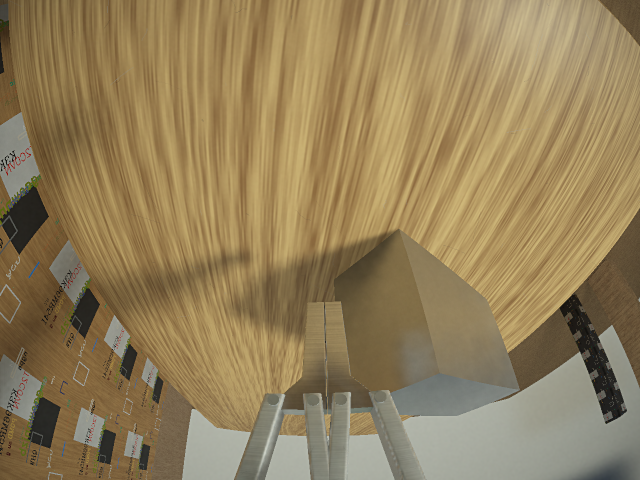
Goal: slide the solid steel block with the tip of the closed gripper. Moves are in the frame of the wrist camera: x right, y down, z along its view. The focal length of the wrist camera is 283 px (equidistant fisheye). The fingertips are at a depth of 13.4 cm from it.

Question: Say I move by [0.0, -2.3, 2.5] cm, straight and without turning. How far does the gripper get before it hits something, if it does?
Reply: All the way
